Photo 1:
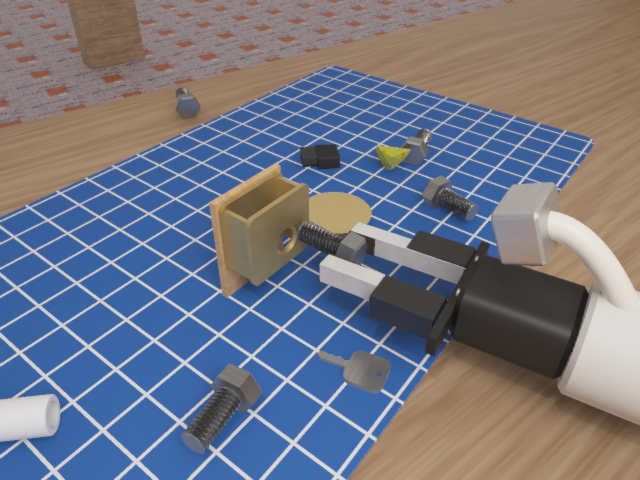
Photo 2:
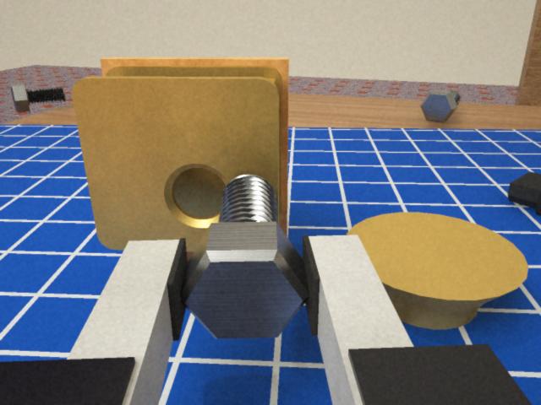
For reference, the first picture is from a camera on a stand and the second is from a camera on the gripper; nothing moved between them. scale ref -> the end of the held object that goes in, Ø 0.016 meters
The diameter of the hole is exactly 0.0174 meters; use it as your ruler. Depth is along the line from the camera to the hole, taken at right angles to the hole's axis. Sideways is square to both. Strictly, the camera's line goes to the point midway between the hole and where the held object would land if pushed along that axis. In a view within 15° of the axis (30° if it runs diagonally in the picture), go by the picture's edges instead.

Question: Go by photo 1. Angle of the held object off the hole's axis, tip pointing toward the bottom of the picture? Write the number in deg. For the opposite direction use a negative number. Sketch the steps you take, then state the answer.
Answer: Tip at [302, 229]
30 mm back along its center line: [339, 248]
If it were straight, that would be at [337, 246]
The difference has a component of 1.0 px toward the bottom of the picture
At about 1.48 px/mm, that's 1.0 / 1.48 = 0.7 mm
Its rear end leans asin(0.7 / 30) = 1° that way, so its tip points toward the top of the picture
Final answer: -1
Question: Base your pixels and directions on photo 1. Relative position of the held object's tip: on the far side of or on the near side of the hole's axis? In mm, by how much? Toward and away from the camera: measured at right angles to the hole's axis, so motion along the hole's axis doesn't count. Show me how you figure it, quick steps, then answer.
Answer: Photo 1: tip at [302, 229], hole at [287, 240]
Photo 2: tip at [249, 196], hole at [198, 196]
Let g be the gap along the axis, d the offset away from photo 1's camera, and s the offset downward in photo 1
s ≈ -11.8 mm
In photo 1 it looks 6.2 mm out along the axis: 0.86 g + 0.52 d + 0.01 s = 6.2
In photo 2 it looks 13.1 mm across the axis (right is positive): 0.96 d - 0.28 s = 13.1
Solving: g = 1.2 mm, d = 10.2 mm
Final answer: 10.2 mm to the far side
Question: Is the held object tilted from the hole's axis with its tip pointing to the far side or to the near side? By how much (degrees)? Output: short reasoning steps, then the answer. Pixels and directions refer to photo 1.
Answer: Tip at [302, 229]
30 mm back along its center line: [339, 248]
If it were straight, that would be at [337, 246]
The difference has a component of 2.6 px to the far side
At about 0.65 px/mm, that's 2.6 / 0.65 = 4.0 mm
Its rear end leans asin(4.0 / 30) = 8° that way, so its tip points to the near side
Final answer: 8 degrees to the near side
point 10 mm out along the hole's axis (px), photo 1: [298, 246]
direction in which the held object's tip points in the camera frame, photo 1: [-0.83, -0.43, 0.34]
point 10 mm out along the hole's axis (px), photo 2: [191, 210]
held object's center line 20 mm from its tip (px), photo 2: [247, 234]
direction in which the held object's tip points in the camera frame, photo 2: [-0.02, -0.51, 0.86]
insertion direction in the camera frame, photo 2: [0.07, -0.41, 0.91]
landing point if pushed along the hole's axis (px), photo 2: [249, 194]
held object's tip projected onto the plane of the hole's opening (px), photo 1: [301, 228]
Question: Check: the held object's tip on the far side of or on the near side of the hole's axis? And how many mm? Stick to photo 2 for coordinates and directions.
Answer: 6.9 mm to the near side
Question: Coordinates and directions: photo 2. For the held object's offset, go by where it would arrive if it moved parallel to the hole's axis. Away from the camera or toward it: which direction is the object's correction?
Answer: Away from the camera.
